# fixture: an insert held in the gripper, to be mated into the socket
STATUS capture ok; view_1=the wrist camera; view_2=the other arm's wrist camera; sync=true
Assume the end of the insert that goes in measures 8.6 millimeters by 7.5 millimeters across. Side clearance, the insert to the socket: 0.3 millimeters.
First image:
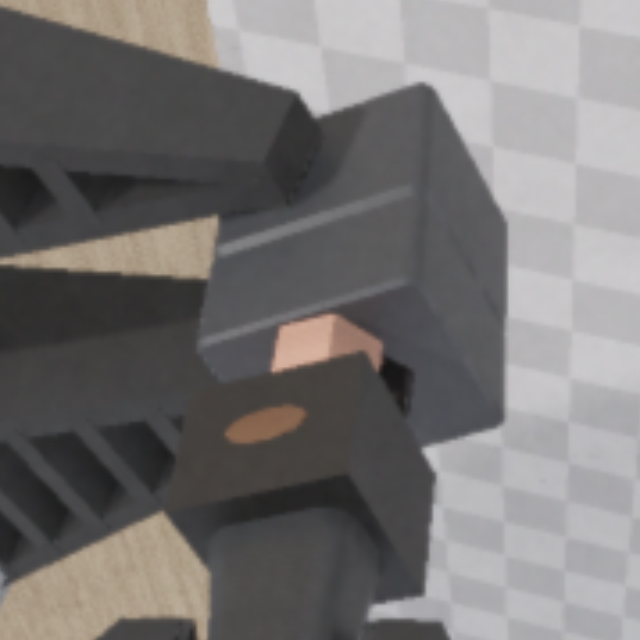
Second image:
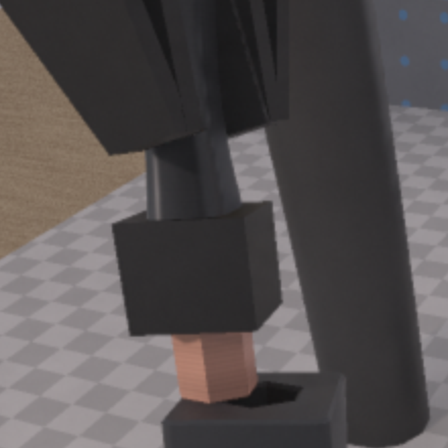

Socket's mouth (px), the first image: (353, 388)
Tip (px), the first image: (329, 354)
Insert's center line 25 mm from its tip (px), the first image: (286, 625)
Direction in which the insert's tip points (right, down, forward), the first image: [0.05, -0.76, 0.64]
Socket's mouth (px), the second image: (259, 394)
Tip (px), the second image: (219, 391)
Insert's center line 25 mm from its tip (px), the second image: (188, 152)
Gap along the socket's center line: 0 mm
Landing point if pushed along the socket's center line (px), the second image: (220, 394)
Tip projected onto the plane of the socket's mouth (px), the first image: (329, 350)

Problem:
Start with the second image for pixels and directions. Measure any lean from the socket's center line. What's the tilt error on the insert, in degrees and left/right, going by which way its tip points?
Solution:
2° right

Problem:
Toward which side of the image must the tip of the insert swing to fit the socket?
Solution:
Left

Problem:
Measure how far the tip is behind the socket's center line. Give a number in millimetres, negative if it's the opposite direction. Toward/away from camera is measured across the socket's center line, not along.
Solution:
1

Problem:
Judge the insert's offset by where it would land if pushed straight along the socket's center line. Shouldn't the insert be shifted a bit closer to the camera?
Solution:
Yes

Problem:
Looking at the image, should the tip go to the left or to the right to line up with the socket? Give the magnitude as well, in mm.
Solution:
Right, 4 mm

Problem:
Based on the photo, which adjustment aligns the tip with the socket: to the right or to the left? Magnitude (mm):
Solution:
Right, 4 mm

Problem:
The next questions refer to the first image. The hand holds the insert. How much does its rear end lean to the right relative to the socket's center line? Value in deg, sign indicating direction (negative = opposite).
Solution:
-2
